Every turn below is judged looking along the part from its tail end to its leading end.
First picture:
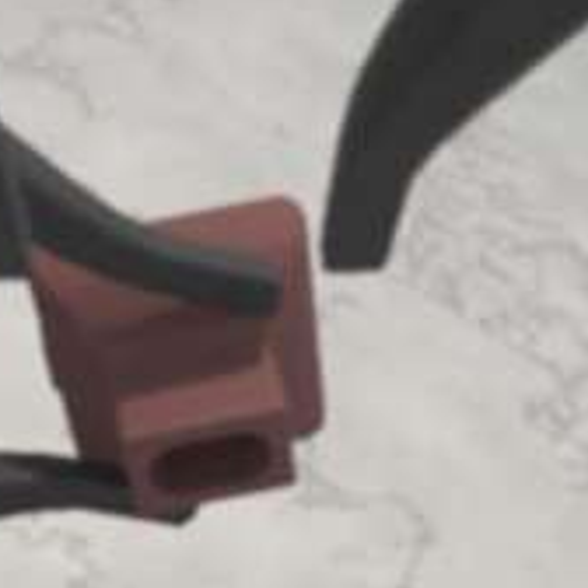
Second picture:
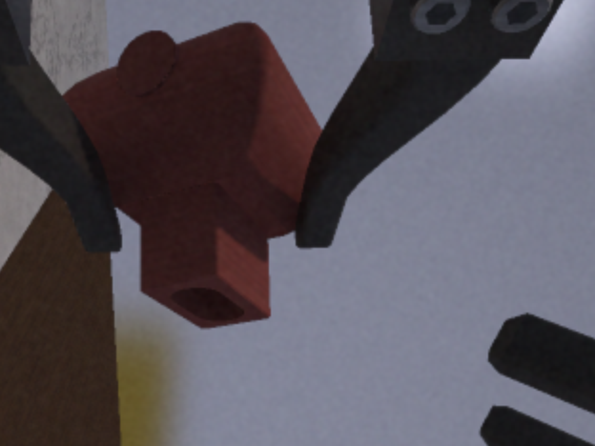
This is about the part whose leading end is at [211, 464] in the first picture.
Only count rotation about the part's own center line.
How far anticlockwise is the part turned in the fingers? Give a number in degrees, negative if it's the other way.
-26
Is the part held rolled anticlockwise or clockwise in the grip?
Clockwise
